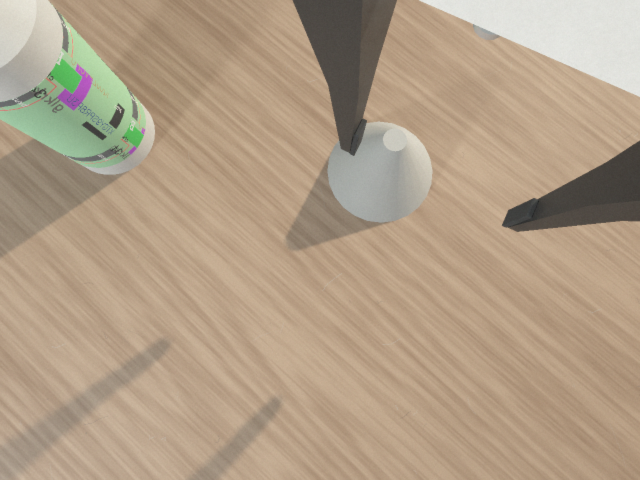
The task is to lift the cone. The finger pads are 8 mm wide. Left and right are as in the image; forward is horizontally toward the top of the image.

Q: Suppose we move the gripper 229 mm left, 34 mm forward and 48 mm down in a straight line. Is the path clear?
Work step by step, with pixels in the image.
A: Path of the gripper's tip: [430, 182] to [12, 151]
Height above the table: 101 mm to 52 mm
After 142 mm, a finger hits the bottle at [14, 56].
Answer: No.
